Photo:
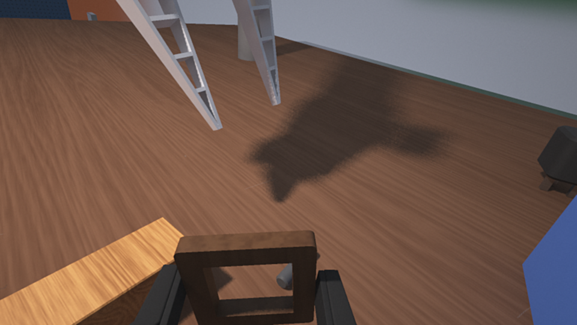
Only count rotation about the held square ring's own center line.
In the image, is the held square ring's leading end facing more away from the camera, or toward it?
away
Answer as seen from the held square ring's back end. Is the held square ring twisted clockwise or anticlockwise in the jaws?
anticlockwise
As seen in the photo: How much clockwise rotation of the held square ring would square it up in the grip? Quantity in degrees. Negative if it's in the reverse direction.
+8
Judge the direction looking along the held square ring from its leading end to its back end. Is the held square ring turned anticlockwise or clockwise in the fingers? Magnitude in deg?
clockwise, 8 degrees
